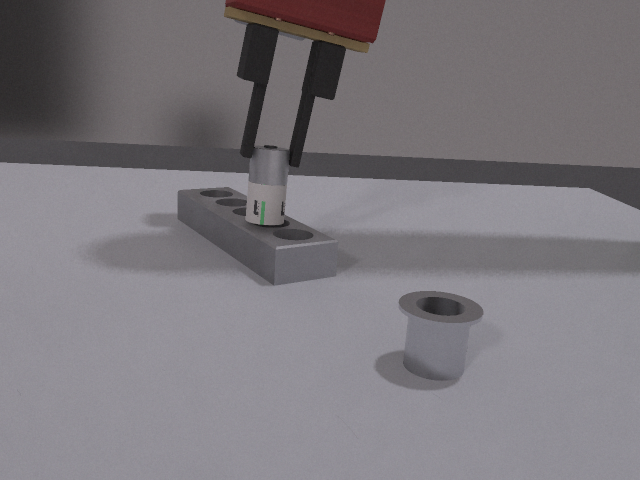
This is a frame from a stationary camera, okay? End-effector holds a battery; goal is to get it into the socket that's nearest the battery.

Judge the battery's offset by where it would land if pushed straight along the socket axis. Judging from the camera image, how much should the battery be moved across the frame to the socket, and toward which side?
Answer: 4 mm toward the right
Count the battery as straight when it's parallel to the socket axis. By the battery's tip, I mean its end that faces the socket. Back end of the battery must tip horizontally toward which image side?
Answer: Left
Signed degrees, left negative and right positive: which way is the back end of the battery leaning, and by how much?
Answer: +2.3°
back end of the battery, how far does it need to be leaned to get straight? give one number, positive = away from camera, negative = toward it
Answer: -3.8°
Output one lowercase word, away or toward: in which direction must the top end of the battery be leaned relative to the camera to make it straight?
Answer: toward
